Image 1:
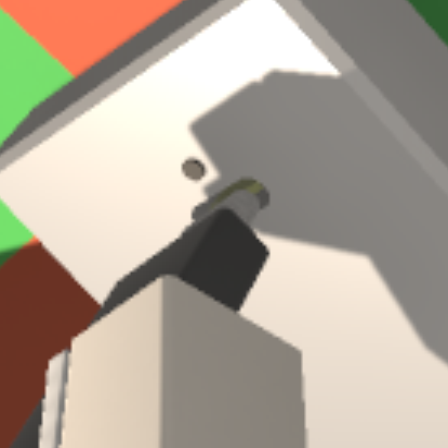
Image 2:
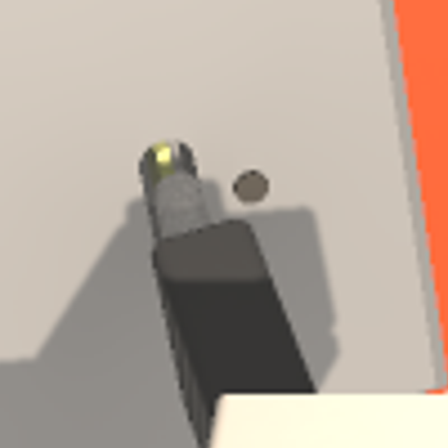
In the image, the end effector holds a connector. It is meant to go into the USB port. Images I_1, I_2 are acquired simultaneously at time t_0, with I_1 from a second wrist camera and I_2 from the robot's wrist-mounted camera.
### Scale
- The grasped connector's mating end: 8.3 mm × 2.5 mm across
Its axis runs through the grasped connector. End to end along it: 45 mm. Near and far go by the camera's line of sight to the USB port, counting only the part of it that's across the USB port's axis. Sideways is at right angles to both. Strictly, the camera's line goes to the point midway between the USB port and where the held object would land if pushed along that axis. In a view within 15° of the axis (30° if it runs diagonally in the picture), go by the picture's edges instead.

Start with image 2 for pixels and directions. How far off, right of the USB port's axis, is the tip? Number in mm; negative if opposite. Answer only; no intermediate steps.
0.0
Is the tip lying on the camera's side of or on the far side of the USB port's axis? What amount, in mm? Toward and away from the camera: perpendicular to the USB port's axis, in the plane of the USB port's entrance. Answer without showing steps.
Far side, 0.1 mm
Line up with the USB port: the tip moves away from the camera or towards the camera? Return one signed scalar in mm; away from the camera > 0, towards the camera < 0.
-0.1
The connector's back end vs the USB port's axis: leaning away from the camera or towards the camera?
Away
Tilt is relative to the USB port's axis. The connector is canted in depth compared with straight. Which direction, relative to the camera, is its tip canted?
Toward the camera
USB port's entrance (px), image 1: (230, 206)
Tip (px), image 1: (221, 219)
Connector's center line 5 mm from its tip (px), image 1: (201, 252)
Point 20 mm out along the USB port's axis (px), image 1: (115, 370)
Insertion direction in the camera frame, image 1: [0.38, -0.52, 0.76]
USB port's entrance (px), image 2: (175, 205)
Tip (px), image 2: (182, 222)
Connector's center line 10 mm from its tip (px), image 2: (228, 347)
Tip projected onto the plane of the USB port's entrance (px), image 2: (175, 206)
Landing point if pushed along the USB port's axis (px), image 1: (230, 206)
